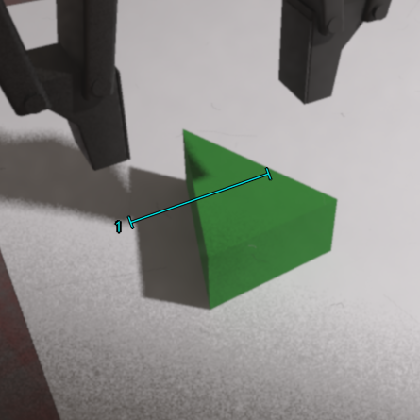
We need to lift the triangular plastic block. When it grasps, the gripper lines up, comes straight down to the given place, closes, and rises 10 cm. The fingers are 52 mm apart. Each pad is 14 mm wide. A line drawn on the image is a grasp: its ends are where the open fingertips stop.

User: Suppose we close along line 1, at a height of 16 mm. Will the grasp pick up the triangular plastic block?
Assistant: Yes
